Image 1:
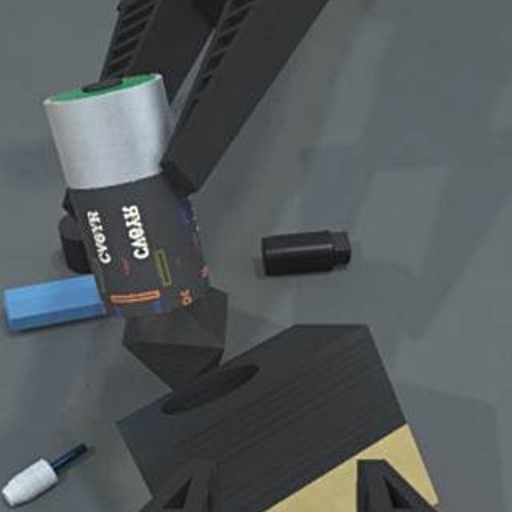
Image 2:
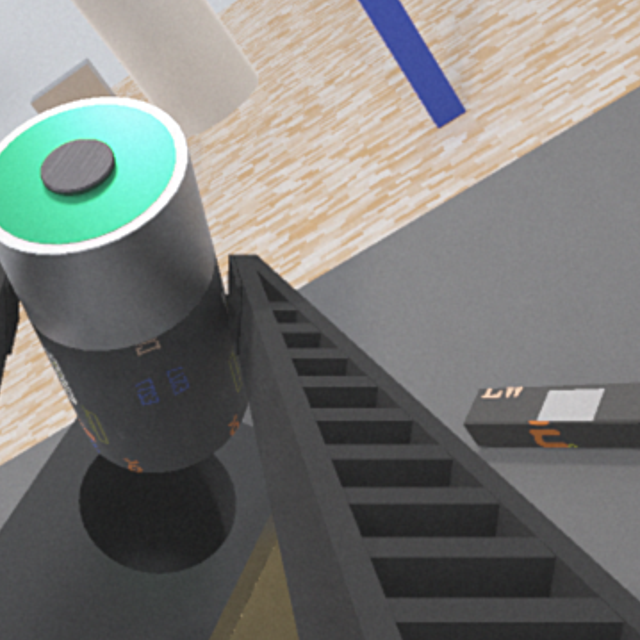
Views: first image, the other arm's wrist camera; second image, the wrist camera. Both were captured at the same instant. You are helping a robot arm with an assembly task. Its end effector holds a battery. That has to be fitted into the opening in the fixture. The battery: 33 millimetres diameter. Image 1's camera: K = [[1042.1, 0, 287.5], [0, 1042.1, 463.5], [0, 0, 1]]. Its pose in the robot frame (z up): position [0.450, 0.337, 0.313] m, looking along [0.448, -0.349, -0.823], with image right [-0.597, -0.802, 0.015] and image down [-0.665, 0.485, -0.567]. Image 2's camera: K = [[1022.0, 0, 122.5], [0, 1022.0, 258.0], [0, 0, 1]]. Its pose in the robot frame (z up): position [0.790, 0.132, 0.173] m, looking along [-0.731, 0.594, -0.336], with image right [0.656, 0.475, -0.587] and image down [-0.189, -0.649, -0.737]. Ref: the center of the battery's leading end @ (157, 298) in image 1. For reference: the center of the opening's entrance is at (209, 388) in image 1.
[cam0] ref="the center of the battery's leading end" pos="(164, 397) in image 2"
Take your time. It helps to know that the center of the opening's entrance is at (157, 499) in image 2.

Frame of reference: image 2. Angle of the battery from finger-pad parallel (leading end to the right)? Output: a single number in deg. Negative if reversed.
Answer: 14
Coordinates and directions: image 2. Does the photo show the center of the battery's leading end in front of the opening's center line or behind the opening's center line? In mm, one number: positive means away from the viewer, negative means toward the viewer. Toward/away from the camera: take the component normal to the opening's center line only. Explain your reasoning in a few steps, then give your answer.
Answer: Image 2: leading end at (164, 397), opening at (157, 499)
Image 1: leading end at (157, 298), opening at (209, 388)
Let g be the gap along the axis, d the offset away from image 2's camera, and s the offset to the right in image 2
s ≈ 0.3 mm
In image 2 it looks 19.1 mm out along the axis: 0.49 g + 0.87 d = 19.1
In image 1 it looks 31.2 mm out along the axis: 0.97 g - 0.15 d + 0.16 s = 31.2
Solving: g = 32.7 mm, d = 3.6 mm
Answer: 3.6
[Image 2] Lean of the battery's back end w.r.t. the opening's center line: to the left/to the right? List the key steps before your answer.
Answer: Leading end at (164, 397)
50 mm back along its center line: (97, 219)
If it were straight, that would be at (173, 212)
The difference has a component of 75.7 px to the left
At about 6.41 px/mm, that's 75.7 / 6.41 = 11.8 mm
Its back end leans asin(11.8 / 50) = 14° that way, so its leading end points to the right
Answer: left
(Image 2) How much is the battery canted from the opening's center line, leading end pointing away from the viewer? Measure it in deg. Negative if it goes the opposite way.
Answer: 1
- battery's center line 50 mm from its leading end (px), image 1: (113, 128)
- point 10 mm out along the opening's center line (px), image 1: (196, 360)
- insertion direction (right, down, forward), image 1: [0.39, 0.87, 0.32]
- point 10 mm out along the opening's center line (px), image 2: (158, 474)
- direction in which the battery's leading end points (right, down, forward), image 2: [0.24, 0.65, 0.72]
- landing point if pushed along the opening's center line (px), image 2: (159, 484)
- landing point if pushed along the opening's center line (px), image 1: (202, 394)
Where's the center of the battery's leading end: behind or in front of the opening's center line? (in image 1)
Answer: in front
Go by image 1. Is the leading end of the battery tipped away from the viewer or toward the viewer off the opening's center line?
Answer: away
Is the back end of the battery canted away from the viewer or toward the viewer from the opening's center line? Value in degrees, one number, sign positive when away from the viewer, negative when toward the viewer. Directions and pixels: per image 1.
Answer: -9
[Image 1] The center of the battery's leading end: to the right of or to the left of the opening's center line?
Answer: left
